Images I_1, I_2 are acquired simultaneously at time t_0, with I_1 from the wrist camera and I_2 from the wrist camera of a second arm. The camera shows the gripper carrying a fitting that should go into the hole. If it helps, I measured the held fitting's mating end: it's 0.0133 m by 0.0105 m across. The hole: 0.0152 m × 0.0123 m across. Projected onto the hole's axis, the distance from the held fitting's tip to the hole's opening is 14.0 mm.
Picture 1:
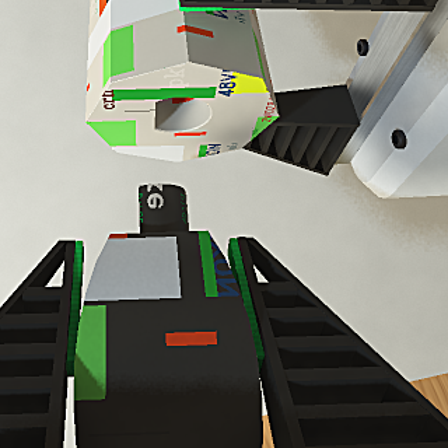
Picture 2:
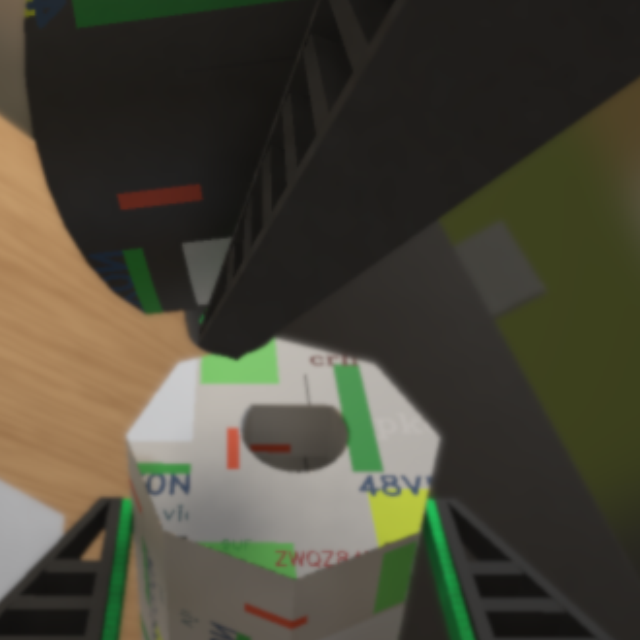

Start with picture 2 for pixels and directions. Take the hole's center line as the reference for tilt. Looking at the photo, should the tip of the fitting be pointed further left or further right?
It should be pointed further left.
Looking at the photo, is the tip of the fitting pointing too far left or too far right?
It's pointing too far right.
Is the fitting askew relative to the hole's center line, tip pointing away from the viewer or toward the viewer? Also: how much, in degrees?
away, 0.6°
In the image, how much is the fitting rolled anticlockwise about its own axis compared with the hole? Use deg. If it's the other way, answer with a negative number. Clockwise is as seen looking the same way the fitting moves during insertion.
+0.8
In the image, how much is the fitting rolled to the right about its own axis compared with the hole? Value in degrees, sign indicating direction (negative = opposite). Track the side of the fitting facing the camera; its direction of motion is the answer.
+0.8
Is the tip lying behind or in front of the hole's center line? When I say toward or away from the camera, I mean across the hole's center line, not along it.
behind
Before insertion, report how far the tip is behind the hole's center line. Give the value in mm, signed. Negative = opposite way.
+4.7
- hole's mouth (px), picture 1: (177, 115)
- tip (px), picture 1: (156, 191)
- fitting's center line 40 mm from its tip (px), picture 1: (166, 412)
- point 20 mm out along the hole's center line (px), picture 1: (184, 202)
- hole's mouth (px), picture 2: (294, 429)
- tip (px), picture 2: (234, 326)
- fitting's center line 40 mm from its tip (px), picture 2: (190, 43)
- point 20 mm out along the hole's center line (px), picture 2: (302, 315)
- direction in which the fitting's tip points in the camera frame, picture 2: [0.13, 0.86, 0.49]
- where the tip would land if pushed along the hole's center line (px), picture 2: (233, 402)
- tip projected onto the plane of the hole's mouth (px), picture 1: (153, 134)
